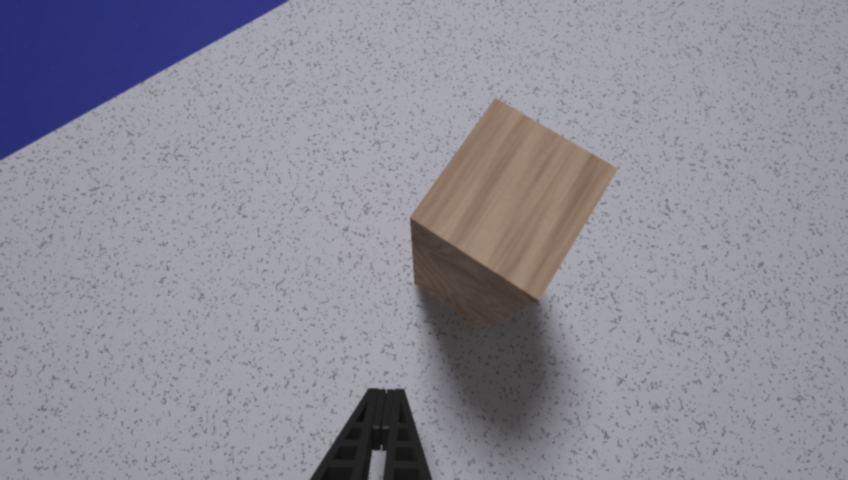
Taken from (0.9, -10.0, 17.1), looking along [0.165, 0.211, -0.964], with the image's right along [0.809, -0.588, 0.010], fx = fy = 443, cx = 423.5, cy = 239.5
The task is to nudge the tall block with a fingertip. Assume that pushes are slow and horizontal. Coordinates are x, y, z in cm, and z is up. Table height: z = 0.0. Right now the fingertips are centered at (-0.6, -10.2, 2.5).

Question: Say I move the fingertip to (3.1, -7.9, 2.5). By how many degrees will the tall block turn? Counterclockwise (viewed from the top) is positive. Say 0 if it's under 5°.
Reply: -15
